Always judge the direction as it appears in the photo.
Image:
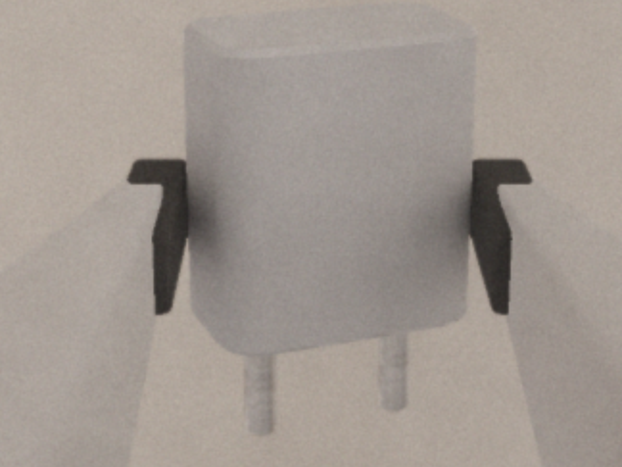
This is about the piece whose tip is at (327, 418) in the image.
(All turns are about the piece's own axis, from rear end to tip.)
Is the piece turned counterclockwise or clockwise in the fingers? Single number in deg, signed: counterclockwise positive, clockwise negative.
21
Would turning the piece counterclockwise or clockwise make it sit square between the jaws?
Clockwise
